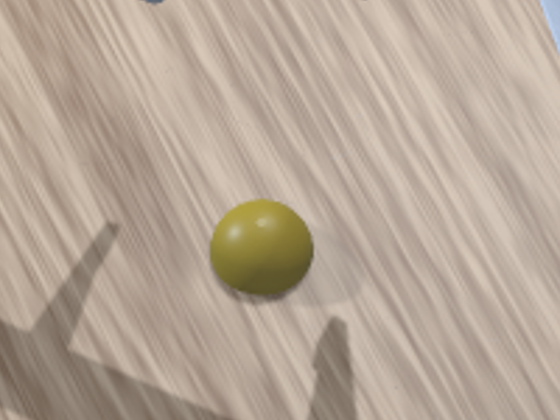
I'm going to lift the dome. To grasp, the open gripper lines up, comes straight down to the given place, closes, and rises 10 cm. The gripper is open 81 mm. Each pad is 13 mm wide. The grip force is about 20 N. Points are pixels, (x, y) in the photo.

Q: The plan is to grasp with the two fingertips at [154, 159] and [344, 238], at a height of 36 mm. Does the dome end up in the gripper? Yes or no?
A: No
